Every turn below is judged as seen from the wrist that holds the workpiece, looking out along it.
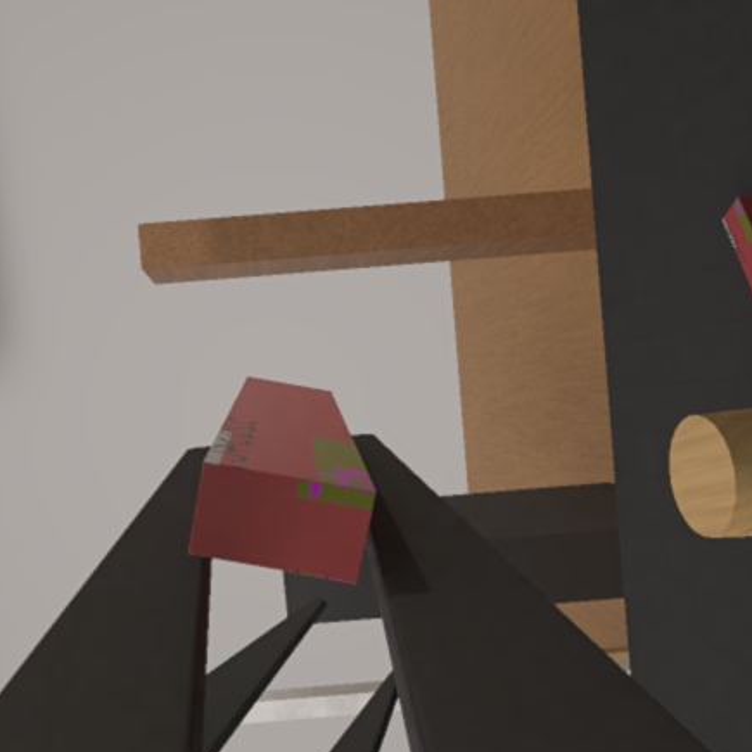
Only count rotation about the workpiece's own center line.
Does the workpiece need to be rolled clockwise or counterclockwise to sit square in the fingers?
counterclockwise

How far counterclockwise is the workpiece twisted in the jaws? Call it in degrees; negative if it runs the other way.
-15

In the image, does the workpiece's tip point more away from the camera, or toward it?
away
